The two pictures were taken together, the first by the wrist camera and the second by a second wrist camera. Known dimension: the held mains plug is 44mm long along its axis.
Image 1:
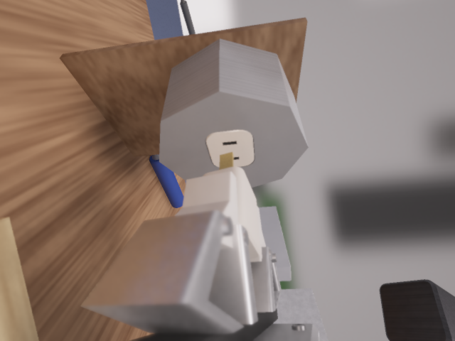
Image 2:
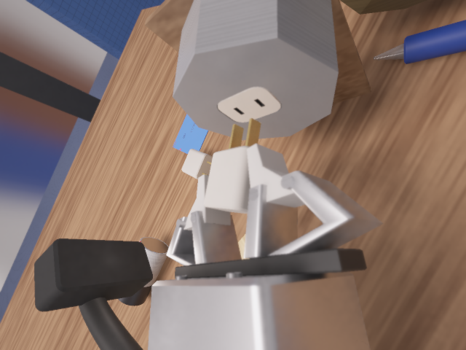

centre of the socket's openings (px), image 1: (231, 151)
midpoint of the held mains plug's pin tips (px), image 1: (230, 163)
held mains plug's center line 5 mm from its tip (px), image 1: (230, 170)
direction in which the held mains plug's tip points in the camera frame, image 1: [0.01, -0.72, 0.69]
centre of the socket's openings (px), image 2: (249, 107)
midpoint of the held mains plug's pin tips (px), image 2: (246, 123)
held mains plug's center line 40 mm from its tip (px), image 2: (233, 202)
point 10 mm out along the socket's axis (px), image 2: (248, 124)
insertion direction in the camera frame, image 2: [0.04, -0.95, 0.29]
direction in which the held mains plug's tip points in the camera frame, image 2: [0.17, -0.97, 0.19]
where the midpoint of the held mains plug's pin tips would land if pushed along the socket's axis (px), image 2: (247, 108)
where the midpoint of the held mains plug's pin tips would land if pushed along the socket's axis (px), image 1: (230, 149)
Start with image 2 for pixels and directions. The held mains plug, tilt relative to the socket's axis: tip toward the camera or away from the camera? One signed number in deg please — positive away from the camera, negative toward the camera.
-6
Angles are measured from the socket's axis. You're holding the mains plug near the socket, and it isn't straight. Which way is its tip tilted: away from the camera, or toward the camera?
toward
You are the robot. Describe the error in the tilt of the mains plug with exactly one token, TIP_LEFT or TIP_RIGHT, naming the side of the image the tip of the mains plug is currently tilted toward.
TIP_RIGHT
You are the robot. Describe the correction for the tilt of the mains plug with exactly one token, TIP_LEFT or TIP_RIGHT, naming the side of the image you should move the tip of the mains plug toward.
TIP_LEFT
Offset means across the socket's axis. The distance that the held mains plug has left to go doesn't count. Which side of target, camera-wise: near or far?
Far.
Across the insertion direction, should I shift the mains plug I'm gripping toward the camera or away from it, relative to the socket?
I should shift it toward the camera.
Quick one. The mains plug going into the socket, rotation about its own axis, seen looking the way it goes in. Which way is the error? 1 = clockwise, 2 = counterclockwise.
2
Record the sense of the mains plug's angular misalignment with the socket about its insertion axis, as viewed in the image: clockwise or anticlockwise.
anticlockwise
